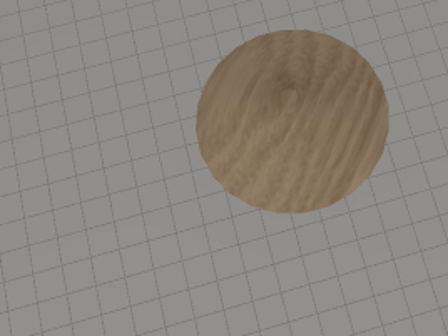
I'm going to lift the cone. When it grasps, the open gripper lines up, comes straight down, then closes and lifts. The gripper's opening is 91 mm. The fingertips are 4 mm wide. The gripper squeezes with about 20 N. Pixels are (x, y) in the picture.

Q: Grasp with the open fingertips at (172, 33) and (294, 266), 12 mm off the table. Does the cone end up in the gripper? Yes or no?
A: No
